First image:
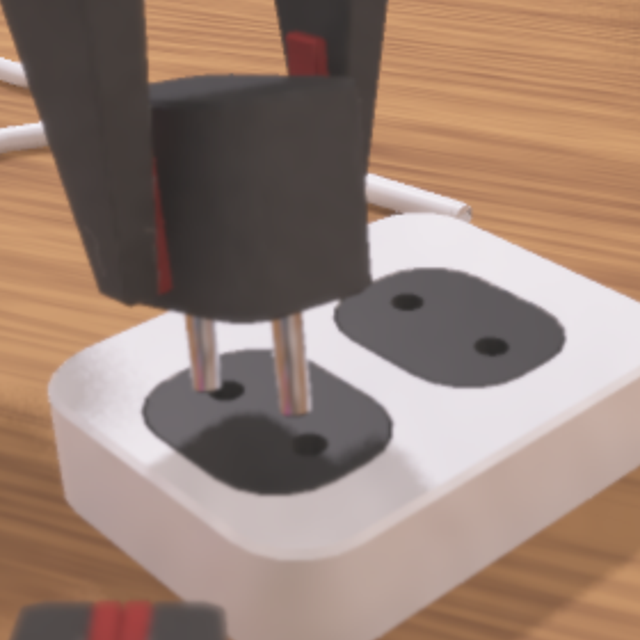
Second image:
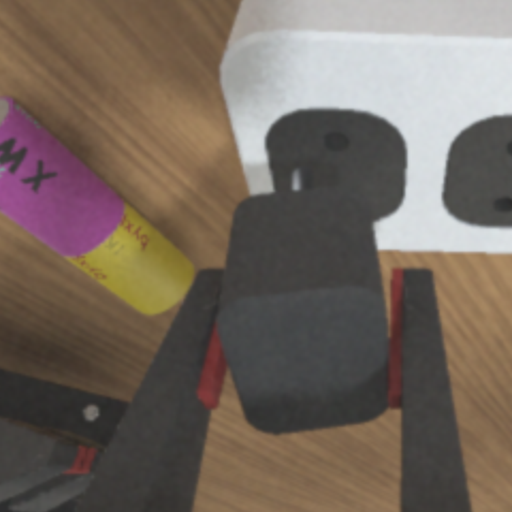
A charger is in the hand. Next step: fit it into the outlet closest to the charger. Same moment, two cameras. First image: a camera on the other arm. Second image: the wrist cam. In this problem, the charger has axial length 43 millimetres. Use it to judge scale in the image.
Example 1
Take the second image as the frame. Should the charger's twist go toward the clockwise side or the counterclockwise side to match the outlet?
clockwise
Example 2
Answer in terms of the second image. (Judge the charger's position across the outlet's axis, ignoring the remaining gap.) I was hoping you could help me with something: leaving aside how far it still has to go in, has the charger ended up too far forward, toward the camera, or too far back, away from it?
back
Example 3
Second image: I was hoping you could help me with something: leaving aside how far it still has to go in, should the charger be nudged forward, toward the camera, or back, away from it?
forward
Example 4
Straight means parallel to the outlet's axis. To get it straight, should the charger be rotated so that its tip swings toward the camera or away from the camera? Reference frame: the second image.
Toward the camera
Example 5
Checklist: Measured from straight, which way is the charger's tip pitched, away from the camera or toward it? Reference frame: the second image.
The tip is pitched 15° away from the camera.
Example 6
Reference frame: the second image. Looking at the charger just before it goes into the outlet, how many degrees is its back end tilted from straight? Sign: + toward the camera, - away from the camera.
+15°
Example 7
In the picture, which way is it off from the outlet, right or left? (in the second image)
left
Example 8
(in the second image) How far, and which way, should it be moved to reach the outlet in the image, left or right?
5 mm right
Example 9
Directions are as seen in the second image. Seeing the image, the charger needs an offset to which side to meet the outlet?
The right
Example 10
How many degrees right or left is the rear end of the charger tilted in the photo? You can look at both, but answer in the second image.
6° right.
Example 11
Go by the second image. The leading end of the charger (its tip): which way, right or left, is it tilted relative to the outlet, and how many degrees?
Left, 6°
